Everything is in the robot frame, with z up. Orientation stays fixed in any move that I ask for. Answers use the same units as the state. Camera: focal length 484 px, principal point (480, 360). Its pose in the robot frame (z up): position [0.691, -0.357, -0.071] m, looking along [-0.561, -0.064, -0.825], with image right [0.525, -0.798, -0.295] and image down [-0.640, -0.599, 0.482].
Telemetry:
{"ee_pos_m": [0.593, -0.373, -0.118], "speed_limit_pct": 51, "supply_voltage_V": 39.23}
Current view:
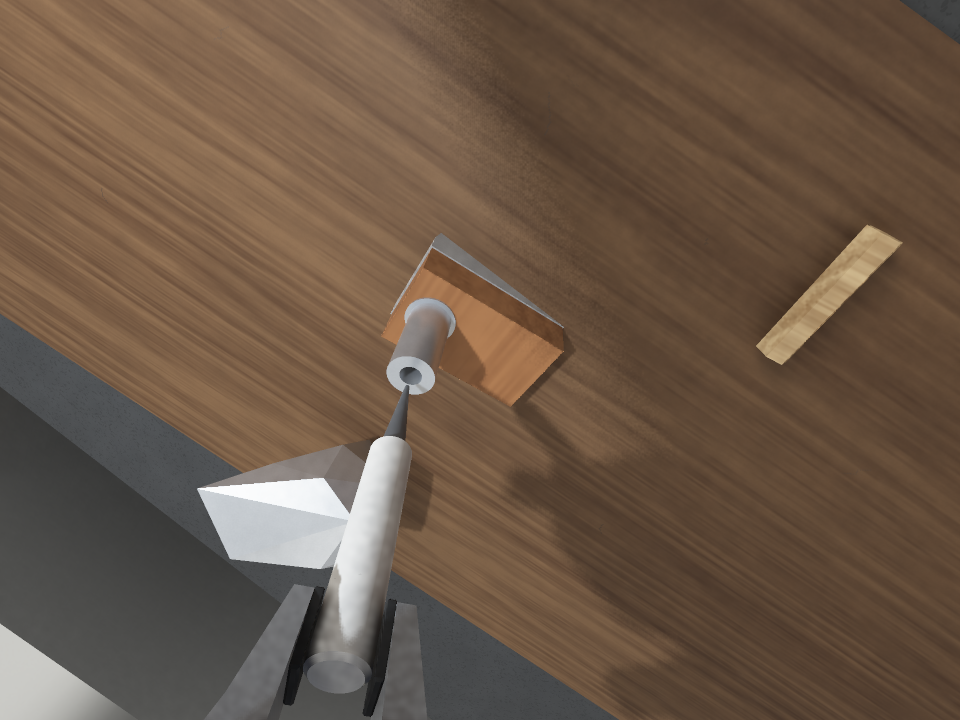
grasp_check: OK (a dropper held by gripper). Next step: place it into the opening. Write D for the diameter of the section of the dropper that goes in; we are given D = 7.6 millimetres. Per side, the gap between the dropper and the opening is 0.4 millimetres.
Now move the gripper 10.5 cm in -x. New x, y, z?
[0.488, -0.373, -0.118]
